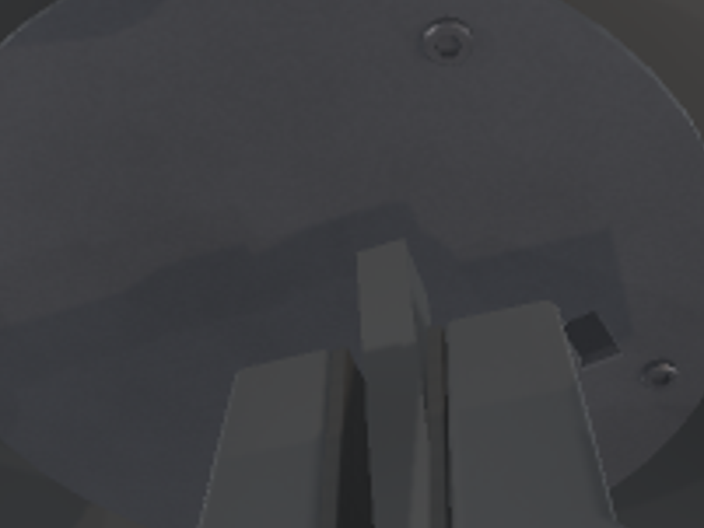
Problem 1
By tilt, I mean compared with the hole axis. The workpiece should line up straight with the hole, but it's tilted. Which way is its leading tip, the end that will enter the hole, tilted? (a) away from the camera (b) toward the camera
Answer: a
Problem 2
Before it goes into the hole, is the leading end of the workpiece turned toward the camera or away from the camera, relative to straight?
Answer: away
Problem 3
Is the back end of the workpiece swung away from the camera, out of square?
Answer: No
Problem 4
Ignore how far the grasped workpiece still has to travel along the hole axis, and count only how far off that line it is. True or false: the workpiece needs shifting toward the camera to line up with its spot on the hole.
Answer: False
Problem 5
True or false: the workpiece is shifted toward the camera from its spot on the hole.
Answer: True
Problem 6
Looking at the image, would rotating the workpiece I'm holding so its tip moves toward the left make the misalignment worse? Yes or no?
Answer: Yes
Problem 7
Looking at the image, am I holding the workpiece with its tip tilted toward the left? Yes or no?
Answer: Yes
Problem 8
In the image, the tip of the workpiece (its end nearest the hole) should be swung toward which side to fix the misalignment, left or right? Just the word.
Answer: right
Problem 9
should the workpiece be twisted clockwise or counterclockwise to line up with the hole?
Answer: counterclockwise
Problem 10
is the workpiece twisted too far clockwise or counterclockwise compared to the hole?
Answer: clockwise
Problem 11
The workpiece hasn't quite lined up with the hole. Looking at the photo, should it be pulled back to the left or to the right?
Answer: It should be pulled back to the right.
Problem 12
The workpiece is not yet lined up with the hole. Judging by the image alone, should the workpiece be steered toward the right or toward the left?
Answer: Toward the right
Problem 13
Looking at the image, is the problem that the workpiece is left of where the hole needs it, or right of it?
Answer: It's left of it.
